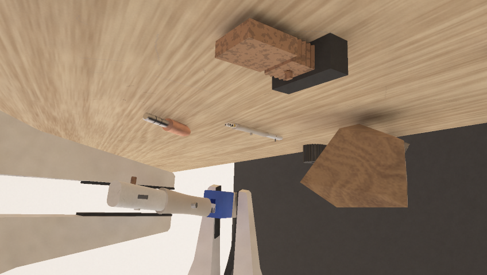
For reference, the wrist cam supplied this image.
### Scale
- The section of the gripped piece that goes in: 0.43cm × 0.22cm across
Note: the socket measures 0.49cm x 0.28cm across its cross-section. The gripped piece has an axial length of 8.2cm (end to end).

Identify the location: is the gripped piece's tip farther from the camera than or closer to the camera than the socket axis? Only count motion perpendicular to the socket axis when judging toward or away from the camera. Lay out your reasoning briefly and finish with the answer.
Tip at (213, 208), socket at (212, 203)
Gap along the axis ≈ 1.8 mm
Pushed straight in, it lands at (214, 208)
Its miss has a component of 2.4 px closer to the camera
Scale that way ≈ 1.75 px/mm
Offset = 2.4 / 1.75 = 1.4 mm
=> Closer
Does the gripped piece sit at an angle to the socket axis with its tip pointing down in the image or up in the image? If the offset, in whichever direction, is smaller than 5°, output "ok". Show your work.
Tip at (213, 208)
50 mm back along its center line: (168, 201)
If it were straight, that would be at (143, 208)
The difference has a component of 7.2 px up in the image
At about 2.9 px/mm, that's 7.2 / 2.9 = 2.5 mm
Its back end leans asin(2.5 / 50) = 3° that way, so its tip points down in the image
=> ok
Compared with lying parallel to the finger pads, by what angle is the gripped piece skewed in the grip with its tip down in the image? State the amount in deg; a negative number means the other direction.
4
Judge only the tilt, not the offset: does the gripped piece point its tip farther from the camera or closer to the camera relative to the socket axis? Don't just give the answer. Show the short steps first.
If it were straight, the gripped piece would be seen about 29° from end-on
It's seen about 18° from end-on
Its back end leans 29 - 18 = 11° closer to the camera, so its tip points farther from the camera
=> Farther
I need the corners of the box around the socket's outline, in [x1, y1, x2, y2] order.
[209, 198, 215, 209]
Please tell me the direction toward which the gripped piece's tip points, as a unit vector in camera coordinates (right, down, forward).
[0.22, 0.25, 0.94]
